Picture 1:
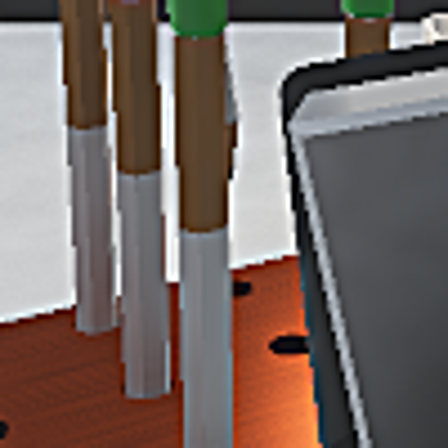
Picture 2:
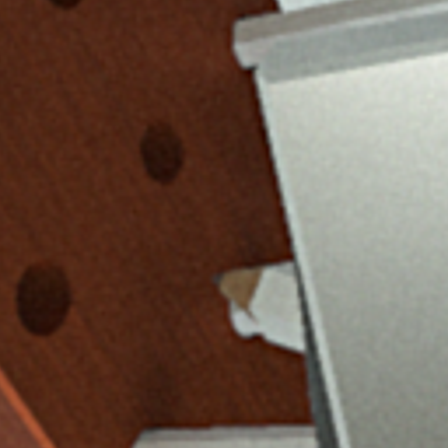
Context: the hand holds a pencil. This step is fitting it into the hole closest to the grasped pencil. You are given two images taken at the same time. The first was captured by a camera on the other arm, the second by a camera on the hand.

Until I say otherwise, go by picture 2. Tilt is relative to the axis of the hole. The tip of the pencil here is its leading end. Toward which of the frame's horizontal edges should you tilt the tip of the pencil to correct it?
Toward the bottom edge
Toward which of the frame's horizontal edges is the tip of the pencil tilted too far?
Toward the top edge
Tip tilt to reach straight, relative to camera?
17° toward the camera.
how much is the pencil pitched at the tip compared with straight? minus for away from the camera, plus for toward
-17°
